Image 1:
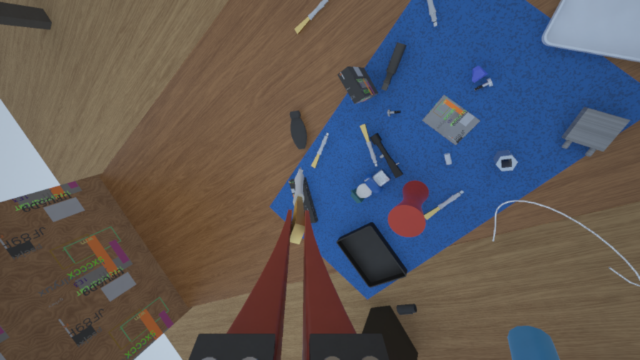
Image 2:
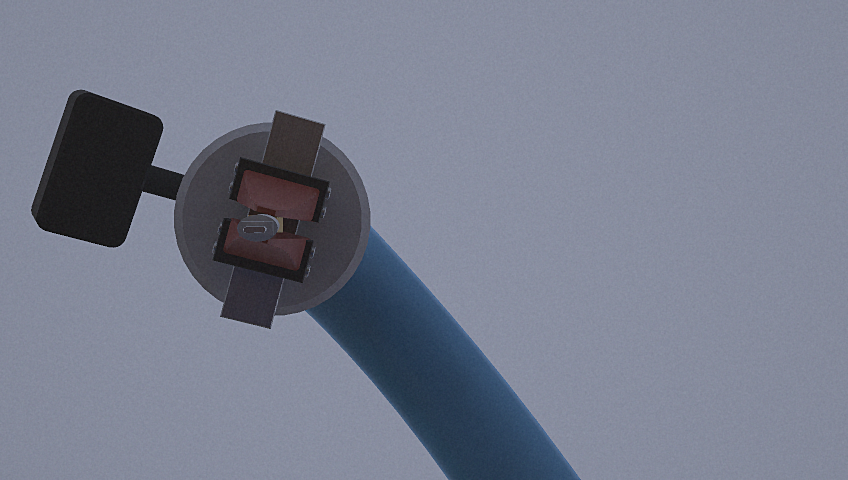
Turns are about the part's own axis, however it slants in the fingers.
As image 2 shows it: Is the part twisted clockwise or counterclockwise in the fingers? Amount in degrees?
Counterclockwise, 16 degrees
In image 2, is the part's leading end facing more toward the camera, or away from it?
Toward
